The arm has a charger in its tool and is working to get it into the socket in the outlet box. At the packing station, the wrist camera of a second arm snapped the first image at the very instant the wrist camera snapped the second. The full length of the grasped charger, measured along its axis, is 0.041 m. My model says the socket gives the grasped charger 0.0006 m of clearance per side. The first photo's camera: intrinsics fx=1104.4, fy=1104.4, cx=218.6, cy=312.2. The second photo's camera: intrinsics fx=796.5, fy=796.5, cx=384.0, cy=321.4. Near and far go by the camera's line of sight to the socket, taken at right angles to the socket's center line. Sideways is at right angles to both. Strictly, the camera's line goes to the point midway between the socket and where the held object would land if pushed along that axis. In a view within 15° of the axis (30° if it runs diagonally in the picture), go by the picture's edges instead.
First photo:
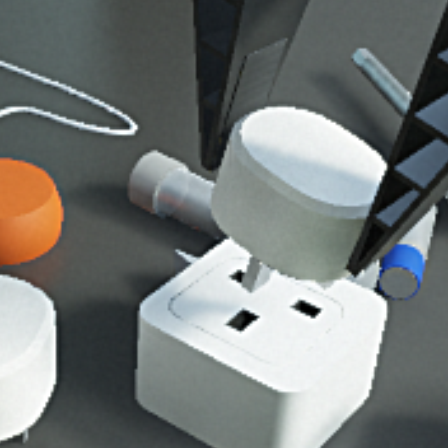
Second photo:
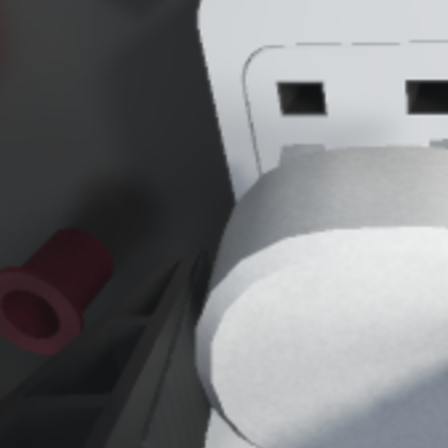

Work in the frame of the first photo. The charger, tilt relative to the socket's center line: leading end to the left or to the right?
Left
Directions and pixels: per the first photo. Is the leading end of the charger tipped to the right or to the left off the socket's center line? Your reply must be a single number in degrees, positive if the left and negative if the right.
10
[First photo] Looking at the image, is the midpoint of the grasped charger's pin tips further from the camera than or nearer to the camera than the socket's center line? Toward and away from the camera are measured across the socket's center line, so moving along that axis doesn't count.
Nearer
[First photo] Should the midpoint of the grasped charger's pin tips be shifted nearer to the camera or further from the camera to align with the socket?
Further
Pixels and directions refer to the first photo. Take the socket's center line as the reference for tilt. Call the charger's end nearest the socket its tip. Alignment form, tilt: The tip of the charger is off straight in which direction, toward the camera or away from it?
The tip is off straight by 5° away from the camera.
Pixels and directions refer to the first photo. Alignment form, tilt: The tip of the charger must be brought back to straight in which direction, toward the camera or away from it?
The tip must be brought back 5° toward the camera.
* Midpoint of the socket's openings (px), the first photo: (256, 308)
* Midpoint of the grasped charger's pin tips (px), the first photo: (269, 273)
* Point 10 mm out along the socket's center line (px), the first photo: (260, 280)
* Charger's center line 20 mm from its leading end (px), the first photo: (291, 219)
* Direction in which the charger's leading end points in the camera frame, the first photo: [-0.25, 0.70, 0.67]
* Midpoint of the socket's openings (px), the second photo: (370, 151)
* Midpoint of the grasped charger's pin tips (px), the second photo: (378, 208)
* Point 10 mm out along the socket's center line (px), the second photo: (358, 177)
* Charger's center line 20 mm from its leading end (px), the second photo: (381, 275)
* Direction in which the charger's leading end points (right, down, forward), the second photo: [-0.02, -0.58, 0.81]
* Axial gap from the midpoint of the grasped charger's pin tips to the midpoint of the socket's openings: 15.7 mm
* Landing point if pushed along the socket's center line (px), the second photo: (395, 164)
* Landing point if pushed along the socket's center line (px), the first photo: (264, 318)
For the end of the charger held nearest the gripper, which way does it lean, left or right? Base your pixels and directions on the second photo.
right
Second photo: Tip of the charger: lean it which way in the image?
Right
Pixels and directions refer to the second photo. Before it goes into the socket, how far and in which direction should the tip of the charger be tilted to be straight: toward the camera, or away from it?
6° toward the camera
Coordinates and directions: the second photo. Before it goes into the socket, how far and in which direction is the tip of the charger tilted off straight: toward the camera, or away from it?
6° away from the camera
